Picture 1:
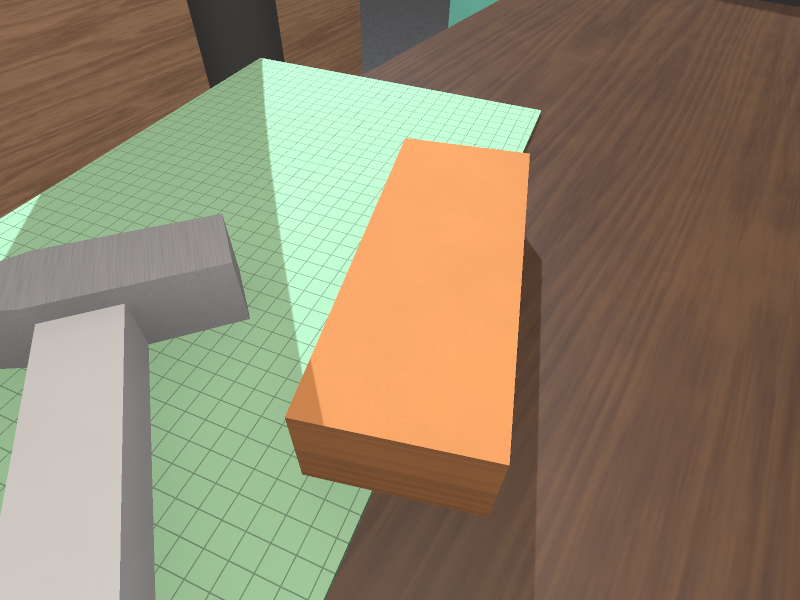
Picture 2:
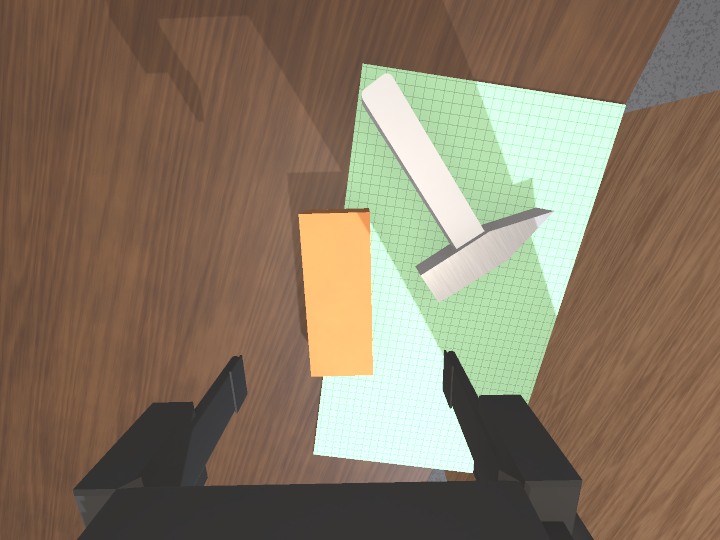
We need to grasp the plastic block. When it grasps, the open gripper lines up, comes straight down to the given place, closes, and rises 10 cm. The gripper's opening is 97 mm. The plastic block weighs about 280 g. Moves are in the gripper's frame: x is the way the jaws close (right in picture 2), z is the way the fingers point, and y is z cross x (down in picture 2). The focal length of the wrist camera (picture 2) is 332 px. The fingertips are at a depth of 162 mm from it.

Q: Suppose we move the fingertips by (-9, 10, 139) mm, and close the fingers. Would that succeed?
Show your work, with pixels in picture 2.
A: Open fingertips: (288, 295) and (395, 293)
Their height above the table: 25 mm
Way in: clear.
The fingers overlap it by 10 mm from their tips.
Width at the pads: 57 mm
Once gripped, the pads press on it head-on.
Weight: about 280 g
Center of mass: (339, 293), 2 mm horizontally from the middle of where it's gripped
The pads can hold that.
Answer: Yes

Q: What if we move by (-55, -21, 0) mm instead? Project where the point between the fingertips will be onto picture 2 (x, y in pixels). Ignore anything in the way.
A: (225, 335)

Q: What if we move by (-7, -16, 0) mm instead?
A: (327, 343)

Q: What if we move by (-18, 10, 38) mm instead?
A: (318, 351)

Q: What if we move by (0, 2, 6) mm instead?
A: (344, 367)

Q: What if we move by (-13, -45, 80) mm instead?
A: (328, 248)

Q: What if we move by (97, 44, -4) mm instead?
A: (536, 447)

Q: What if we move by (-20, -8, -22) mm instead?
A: (293, 387)
